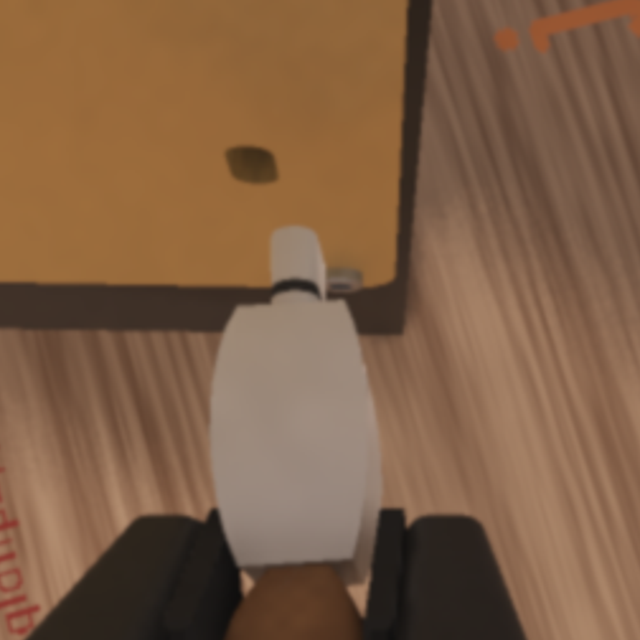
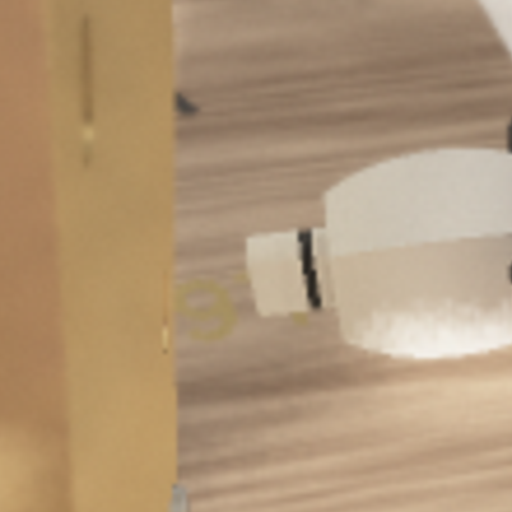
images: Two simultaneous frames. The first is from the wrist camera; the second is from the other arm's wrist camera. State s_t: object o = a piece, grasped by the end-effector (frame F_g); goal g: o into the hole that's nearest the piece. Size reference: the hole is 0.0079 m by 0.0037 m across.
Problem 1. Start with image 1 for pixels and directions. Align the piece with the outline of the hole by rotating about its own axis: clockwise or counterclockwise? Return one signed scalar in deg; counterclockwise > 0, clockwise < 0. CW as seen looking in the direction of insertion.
-4
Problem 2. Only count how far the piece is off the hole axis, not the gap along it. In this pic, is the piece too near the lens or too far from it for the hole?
Too near
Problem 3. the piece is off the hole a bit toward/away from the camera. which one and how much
toward, 1.3 mm
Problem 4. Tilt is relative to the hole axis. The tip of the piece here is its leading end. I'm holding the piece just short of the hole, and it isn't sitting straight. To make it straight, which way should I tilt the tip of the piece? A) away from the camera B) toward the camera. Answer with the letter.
B
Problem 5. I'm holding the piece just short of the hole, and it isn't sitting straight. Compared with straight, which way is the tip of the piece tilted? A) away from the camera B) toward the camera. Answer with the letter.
A
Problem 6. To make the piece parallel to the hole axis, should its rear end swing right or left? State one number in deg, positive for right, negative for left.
-2
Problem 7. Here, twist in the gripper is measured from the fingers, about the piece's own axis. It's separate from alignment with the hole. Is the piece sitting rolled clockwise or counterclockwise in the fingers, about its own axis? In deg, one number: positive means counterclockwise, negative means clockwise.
0
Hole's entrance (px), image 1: (252, 165)
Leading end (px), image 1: (298, 249)
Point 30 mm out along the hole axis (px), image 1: (240, 561)
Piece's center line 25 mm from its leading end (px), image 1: (304, 580)
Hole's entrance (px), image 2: (164, 312)
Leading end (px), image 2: (252, 277)
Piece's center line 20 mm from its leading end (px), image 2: (501, 247)
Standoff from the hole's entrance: 6.8 mm
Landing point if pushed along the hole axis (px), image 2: (167, 273)
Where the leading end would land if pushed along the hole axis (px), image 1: (300, 162)
